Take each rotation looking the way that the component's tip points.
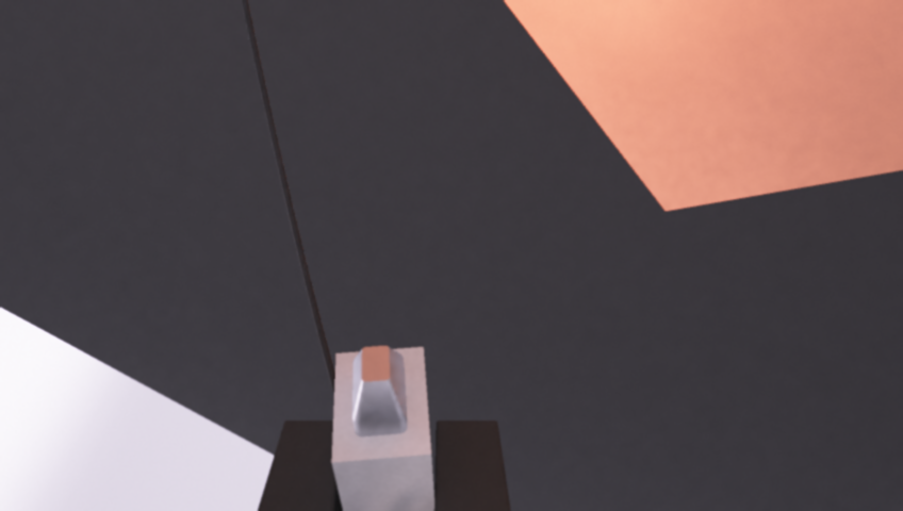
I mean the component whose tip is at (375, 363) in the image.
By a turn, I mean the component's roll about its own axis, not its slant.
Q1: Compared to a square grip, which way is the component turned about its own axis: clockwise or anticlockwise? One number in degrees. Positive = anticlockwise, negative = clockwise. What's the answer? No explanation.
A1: -5
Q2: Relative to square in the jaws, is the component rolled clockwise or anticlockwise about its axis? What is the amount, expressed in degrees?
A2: 5° clockwise
